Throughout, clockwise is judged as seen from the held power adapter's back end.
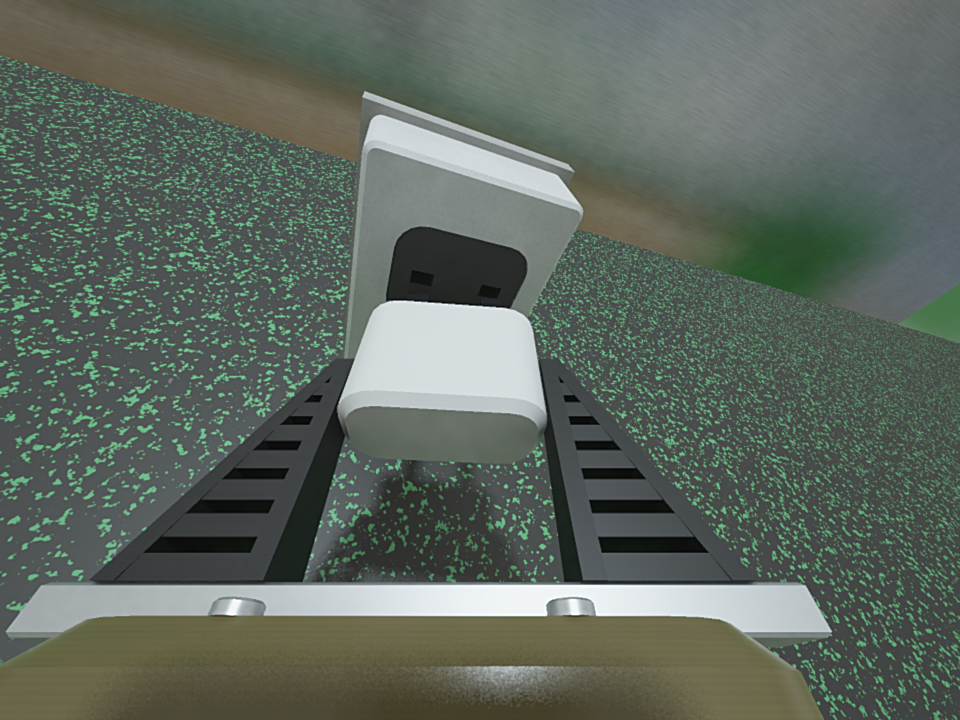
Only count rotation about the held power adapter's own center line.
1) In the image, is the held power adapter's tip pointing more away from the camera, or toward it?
Away

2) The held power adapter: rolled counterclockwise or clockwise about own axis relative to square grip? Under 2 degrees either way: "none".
Clockwise
